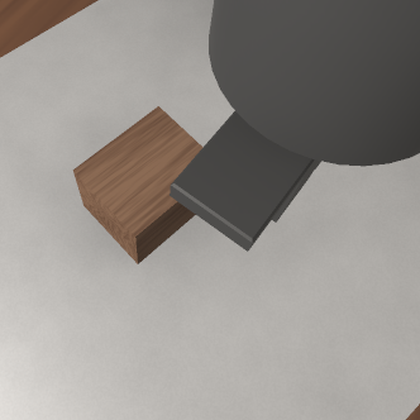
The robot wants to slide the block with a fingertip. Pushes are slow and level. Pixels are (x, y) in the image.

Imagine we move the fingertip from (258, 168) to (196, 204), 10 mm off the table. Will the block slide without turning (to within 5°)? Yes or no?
No
